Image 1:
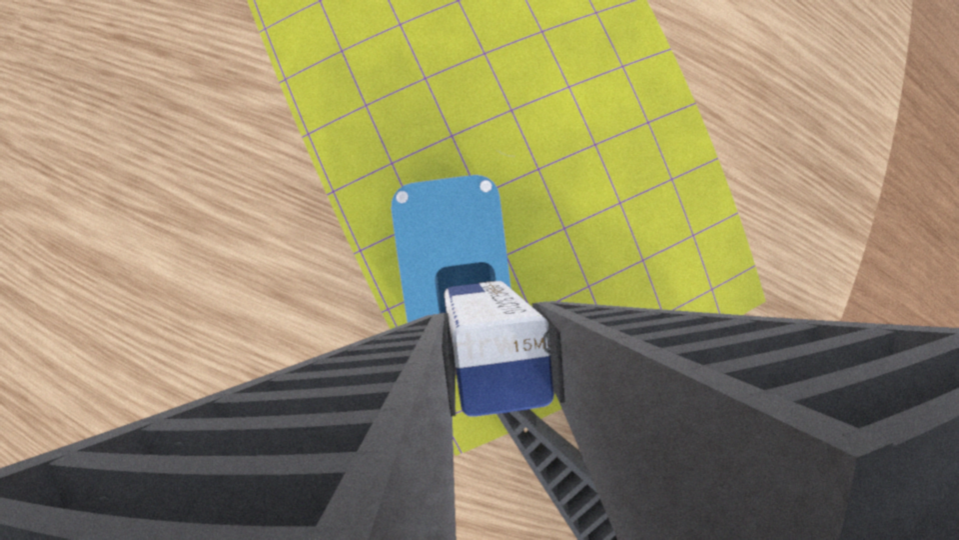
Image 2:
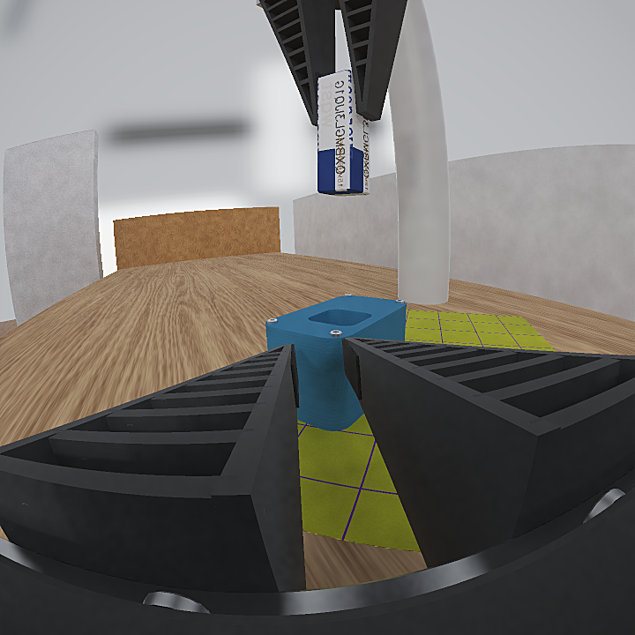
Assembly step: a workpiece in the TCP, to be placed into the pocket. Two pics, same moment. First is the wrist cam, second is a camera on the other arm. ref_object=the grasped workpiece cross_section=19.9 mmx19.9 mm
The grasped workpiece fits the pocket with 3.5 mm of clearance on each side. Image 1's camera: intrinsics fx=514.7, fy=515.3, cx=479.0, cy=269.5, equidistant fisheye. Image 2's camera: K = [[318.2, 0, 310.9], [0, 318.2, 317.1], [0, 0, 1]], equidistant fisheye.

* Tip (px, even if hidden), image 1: [478, 314]
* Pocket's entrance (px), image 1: [467, 294]
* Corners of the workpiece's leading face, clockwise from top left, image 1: [446, 289], [503, 282], [508, 338], [453, 345]
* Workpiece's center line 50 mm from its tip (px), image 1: [497, 353]
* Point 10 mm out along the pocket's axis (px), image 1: [468, 298]
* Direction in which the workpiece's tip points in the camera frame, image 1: [-0.09, -0.09, 0.99]
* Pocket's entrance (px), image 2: [340, 316]
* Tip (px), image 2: [344, 193]
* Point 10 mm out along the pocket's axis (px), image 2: [340, 297]
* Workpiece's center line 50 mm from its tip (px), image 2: [343, 100]
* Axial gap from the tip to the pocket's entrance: 62 mm
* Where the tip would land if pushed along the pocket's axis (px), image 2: [346, 315]
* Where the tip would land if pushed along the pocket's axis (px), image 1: [470, 286]
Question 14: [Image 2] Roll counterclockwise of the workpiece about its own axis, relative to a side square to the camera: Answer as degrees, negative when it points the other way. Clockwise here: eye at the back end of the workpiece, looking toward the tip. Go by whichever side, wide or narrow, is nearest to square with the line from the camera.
-32
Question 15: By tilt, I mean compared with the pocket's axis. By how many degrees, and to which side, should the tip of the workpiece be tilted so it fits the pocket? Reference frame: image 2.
2° to the right
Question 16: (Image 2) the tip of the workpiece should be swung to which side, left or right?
right
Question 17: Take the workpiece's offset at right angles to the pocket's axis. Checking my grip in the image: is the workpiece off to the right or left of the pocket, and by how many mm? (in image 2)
Right, 3 mm
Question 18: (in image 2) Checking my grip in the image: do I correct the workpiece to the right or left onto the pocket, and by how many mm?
Left, 3 mm
